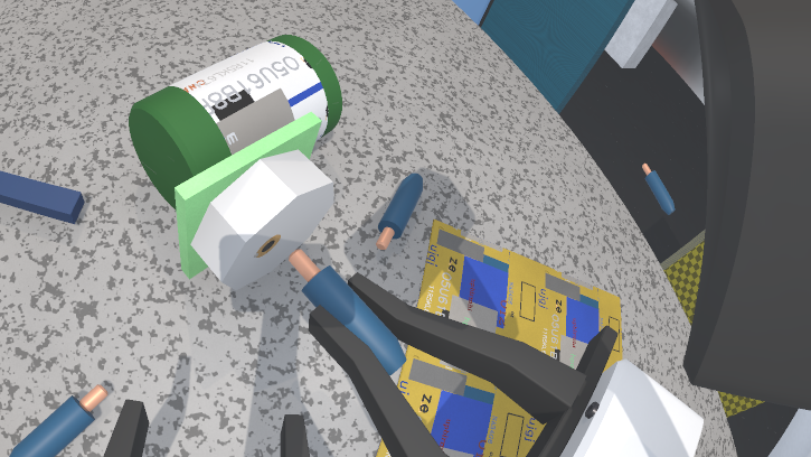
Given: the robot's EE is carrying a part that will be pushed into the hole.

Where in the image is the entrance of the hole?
[268, 246]

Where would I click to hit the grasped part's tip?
[293, 253]

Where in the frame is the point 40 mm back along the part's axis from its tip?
[377, 346]

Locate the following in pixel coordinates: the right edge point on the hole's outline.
[274, 240]

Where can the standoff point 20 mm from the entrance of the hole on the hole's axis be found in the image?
[306, 287]

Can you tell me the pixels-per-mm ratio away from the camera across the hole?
0.8

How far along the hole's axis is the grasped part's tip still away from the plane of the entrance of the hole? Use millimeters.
10.7 mm

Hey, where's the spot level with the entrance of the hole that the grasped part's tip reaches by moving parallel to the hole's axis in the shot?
[271, 230]

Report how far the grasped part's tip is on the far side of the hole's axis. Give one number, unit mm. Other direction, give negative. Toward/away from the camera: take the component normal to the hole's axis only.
-11.1

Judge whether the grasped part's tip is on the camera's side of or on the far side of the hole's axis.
Camera's side

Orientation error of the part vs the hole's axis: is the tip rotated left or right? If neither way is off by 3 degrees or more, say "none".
none

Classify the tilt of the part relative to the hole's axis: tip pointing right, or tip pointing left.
Right
